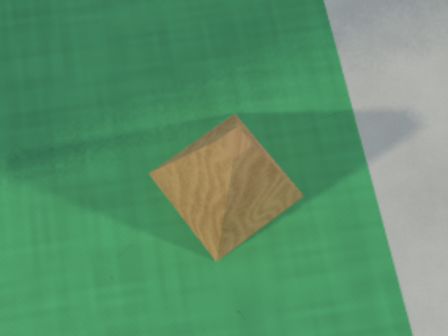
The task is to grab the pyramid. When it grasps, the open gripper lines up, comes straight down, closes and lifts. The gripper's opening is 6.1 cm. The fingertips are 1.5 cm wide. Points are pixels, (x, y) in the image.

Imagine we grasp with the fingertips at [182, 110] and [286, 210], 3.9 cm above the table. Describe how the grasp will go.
It's held firmly, and lifts cleanly.
